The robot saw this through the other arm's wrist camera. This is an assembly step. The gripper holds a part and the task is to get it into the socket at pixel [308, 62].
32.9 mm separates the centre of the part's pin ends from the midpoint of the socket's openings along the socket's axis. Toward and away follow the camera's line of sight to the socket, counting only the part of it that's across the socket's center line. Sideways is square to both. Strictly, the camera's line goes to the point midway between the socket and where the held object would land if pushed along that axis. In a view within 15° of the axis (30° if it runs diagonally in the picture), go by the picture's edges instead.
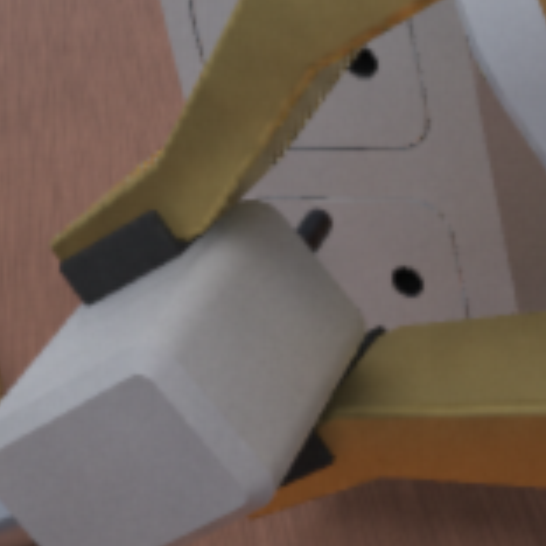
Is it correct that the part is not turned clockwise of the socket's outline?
Yes
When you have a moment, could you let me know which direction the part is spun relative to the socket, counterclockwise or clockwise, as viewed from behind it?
Counterclockwise
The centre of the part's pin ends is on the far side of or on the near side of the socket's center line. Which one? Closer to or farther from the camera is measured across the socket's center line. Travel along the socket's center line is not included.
Far side
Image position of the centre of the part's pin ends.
[273, 246]
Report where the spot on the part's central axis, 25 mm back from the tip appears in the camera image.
[204, 345]
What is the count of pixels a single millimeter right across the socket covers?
6.2
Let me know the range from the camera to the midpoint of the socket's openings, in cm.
30.7 cm
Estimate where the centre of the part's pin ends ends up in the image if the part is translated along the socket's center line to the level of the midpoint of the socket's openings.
[365, 143]
